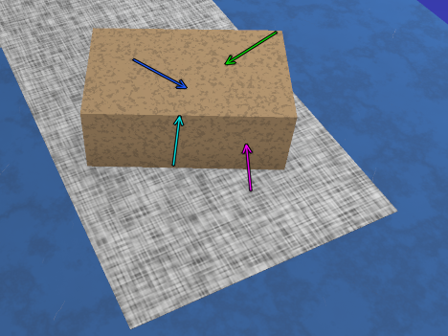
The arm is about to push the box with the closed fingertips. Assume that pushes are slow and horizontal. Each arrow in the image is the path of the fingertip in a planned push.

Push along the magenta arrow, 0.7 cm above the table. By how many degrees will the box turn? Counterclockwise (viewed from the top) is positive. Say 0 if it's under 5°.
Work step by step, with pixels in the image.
The push goes from (250, 190) to (246, 144).
In the image, it goes mostly up.
The center of mass is at (186, 97). Projected to the push's height, it's at (185, 118).
The push's line passes right of the center of mass.
Pushing up, right of the center of mass, turns it counterclockwise.
Answer: 12
